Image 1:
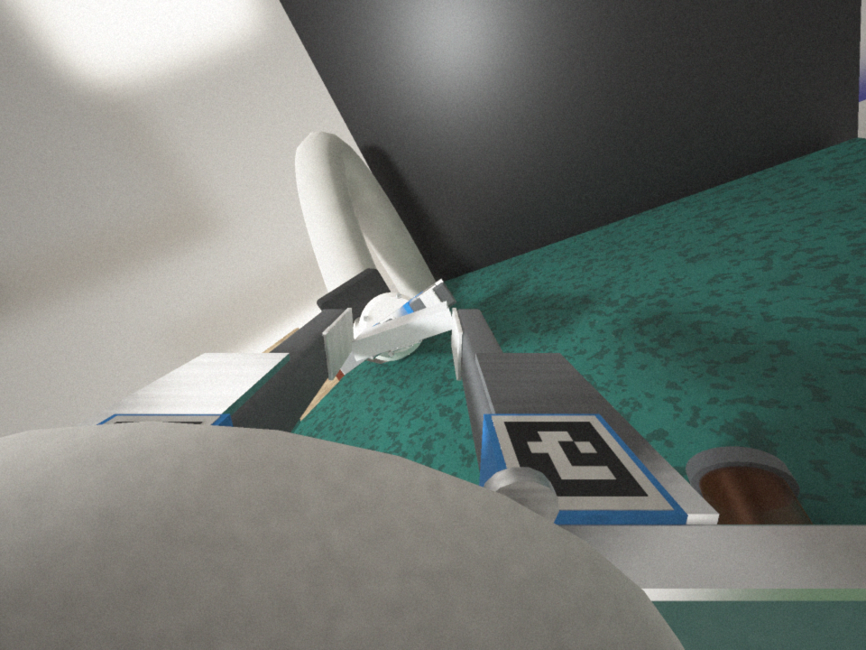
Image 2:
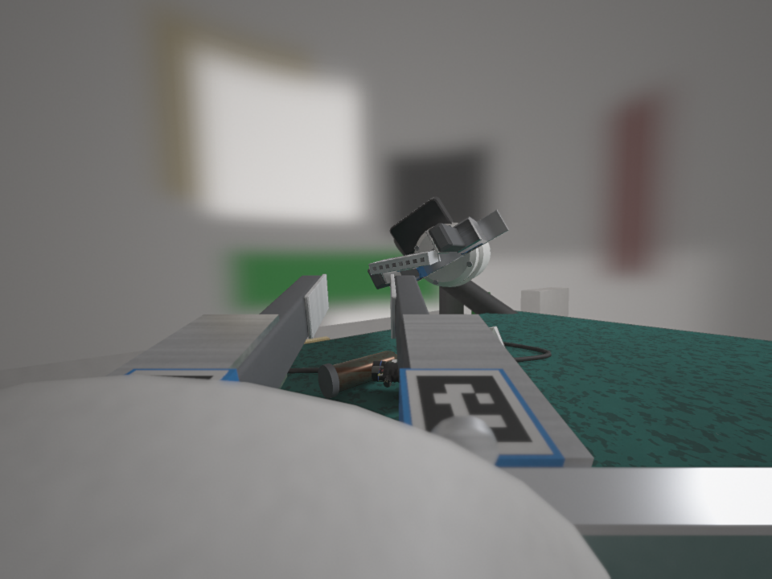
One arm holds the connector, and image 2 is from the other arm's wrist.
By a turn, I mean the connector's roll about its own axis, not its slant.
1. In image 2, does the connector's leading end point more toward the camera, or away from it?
Toward
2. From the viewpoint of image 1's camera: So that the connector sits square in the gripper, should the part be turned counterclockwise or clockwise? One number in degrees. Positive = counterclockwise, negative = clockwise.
-20
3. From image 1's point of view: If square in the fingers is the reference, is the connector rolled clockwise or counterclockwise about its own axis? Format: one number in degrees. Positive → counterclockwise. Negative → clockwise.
20
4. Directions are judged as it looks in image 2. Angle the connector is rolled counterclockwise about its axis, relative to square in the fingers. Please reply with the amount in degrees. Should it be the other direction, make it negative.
-20
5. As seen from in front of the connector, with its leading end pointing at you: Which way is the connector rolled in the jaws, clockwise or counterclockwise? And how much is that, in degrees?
Clockwise, 20°
